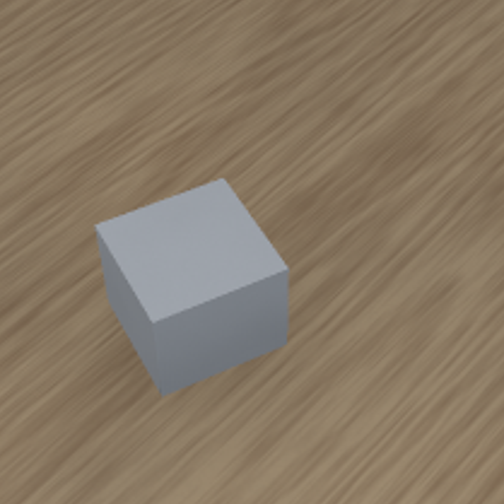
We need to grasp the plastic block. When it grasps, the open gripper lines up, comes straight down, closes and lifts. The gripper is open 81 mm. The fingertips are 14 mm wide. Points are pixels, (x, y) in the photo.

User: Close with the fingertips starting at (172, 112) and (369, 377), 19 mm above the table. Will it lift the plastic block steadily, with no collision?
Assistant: Yes
